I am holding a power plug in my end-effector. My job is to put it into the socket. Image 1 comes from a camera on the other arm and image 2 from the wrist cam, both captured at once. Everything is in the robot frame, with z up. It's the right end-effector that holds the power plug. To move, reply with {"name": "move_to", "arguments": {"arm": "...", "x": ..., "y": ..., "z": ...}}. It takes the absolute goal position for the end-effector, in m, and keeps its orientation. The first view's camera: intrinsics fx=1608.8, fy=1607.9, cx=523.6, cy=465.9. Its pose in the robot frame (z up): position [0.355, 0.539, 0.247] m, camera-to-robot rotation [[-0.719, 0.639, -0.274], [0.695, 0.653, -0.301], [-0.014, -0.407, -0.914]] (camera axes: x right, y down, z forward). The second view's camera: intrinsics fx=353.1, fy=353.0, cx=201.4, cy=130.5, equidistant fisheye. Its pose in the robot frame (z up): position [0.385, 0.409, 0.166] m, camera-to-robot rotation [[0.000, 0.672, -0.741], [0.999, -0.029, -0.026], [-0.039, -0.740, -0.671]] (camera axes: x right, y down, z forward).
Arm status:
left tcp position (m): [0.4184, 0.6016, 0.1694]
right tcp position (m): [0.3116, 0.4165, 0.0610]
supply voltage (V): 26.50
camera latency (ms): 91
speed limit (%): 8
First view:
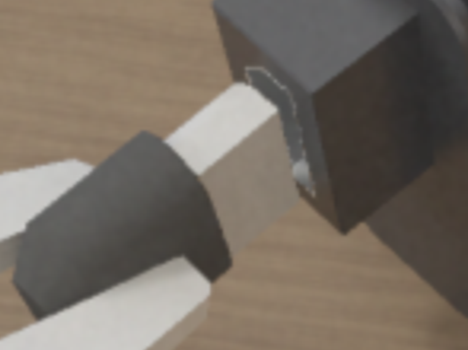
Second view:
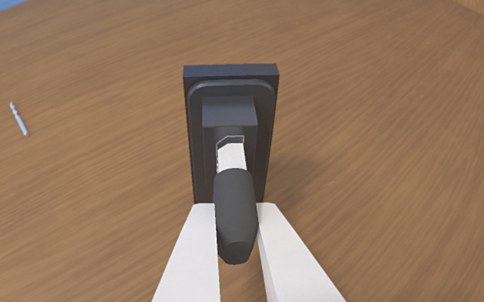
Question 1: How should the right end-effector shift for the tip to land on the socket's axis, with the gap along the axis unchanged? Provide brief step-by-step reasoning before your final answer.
Now at [0.3116, 0.4165, 0.0610]
Move by [0.0000, 0.0005, 0.0009]
x: 0.3116 + 0.0000 = 0.3116
y: 0.4165 + 0.0005 = 0.4170
z: 0.0610 + 0.0009 = 0.0619
Final answer: {"name": "move_to", "arguments": {"arm": "right", "x": 0.3116, "y": 0.4170, "z": 0.0619}}
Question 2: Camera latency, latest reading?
91 ms
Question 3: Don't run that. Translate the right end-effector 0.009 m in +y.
{"name": "move_to", "arguments": {"arm": "right", "x": 0.3116, "y": 0.4255, "z": 0.0610}}
